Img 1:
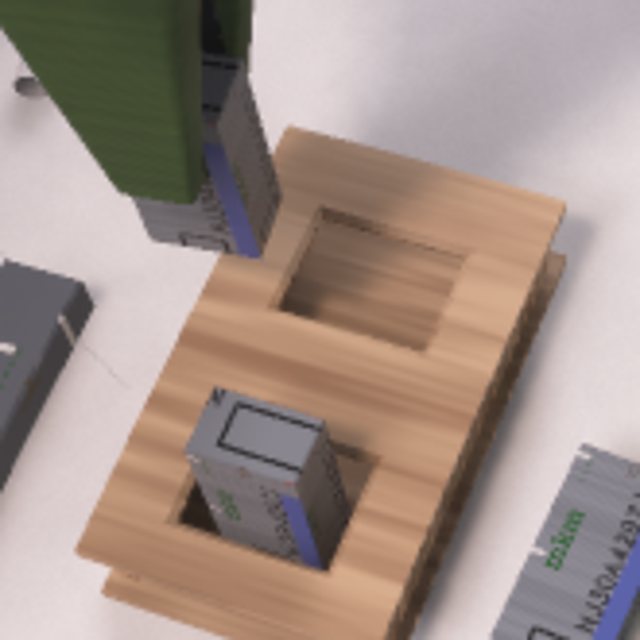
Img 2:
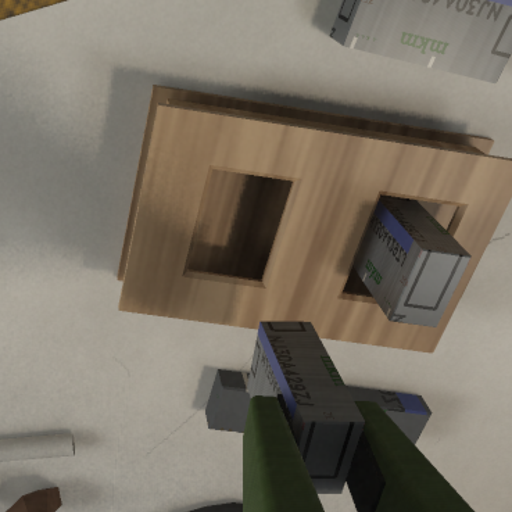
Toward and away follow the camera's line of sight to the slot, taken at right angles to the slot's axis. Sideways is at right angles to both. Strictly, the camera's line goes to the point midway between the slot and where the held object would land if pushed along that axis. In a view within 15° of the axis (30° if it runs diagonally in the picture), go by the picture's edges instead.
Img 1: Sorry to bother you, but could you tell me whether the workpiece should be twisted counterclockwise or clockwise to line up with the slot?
Clockwise
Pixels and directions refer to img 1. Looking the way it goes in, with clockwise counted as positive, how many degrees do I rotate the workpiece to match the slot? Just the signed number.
+7
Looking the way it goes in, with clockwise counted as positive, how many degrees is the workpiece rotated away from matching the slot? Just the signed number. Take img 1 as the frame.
-7
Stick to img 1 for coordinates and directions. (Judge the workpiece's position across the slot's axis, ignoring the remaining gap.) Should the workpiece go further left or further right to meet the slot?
right
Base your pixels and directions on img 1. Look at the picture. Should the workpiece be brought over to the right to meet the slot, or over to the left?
right
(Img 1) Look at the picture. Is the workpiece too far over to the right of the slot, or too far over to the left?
left
